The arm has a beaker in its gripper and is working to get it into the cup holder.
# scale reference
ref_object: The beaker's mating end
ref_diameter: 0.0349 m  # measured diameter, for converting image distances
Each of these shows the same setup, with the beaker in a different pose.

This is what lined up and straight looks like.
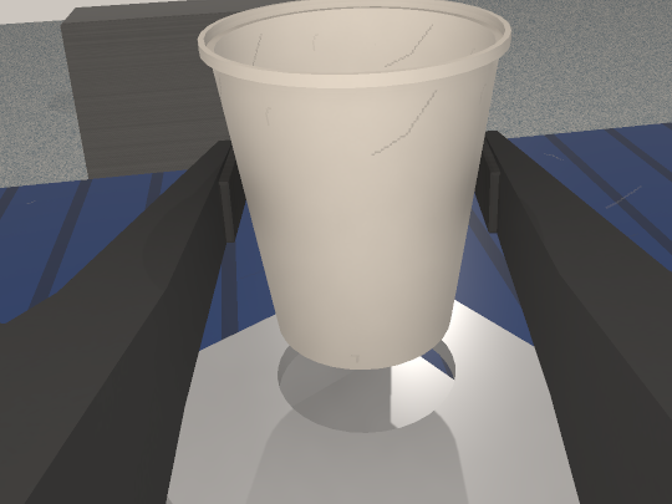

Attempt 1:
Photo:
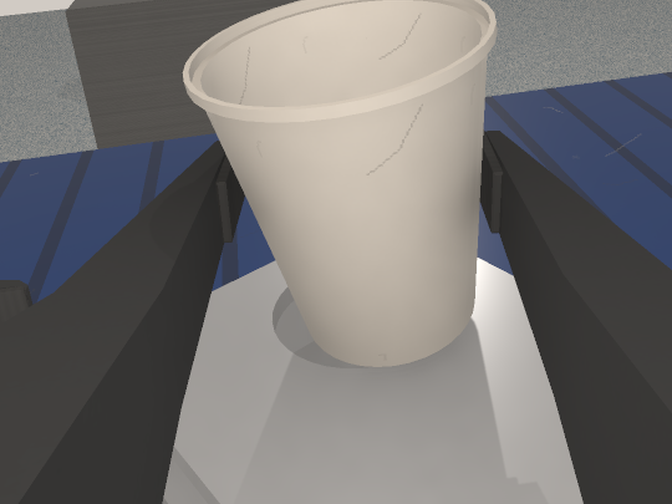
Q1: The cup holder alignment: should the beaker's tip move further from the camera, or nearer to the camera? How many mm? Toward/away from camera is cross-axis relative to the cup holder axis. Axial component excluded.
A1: Further, 2.8 mm
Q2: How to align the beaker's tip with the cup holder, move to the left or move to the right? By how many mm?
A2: Left, 6.3 mm
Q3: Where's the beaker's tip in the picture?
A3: (389, 303)
